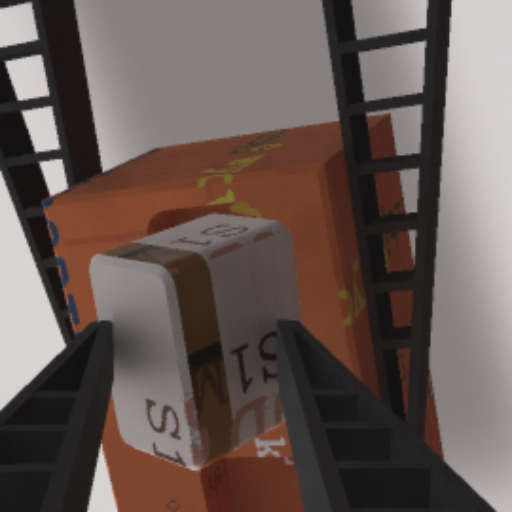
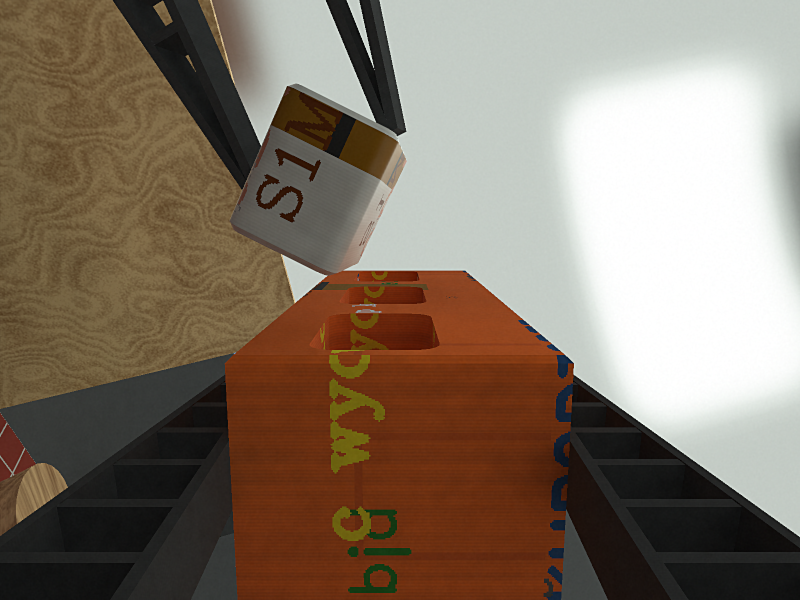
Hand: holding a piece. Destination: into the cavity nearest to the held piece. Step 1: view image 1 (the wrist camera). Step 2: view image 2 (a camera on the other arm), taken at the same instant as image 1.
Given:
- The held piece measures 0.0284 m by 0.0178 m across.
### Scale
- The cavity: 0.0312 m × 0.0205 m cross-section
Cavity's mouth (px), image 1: x=218, y=299
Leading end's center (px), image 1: x=261, y=309
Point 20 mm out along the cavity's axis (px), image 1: x=168, y=342
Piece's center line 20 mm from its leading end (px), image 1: x=156, y=357
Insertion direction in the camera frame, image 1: [0.35, -0.30, 0.88]
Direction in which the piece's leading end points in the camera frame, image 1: [0.72, -0.30, 0.62]
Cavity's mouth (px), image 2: x=377, y=329
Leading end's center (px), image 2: x=299, y=248
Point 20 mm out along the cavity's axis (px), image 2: x=376, y=215
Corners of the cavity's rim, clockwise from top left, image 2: x=330, y=313, x=430, y=313, x=441, y=349, x=305, y=349
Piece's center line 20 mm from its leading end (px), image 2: x=350, y=139
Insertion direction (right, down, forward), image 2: [0.00, 0.99, 0.17]
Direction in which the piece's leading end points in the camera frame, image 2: [-0.44, 0.88, 0.16]
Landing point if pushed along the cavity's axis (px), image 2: x=302, y=331
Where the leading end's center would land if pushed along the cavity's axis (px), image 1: x=291, y=280
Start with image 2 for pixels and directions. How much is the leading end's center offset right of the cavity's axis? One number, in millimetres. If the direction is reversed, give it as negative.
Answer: -13.2
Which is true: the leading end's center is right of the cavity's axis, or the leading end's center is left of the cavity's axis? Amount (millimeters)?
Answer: Left, 13.2 mm
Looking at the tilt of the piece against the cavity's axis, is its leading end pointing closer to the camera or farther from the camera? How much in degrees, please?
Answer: Farther, 4°
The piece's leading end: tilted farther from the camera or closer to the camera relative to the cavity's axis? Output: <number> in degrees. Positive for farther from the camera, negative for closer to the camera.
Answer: 4
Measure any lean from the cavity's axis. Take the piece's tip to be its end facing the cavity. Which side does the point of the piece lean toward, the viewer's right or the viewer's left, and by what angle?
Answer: The viewer's left, 26°
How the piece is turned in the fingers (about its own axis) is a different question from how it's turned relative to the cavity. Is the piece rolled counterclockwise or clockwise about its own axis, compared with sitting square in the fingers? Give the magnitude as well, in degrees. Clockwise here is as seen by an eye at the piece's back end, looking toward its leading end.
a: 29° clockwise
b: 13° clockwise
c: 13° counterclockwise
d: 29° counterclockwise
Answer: c
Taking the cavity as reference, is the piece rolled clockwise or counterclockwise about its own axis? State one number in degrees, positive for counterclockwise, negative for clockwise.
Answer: -4
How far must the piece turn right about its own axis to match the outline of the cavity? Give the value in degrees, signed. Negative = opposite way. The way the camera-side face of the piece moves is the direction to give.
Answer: 4
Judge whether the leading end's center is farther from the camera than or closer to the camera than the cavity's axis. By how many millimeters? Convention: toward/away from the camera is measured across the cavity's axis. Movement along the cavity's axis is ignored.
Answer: Closer, 0.7 mm
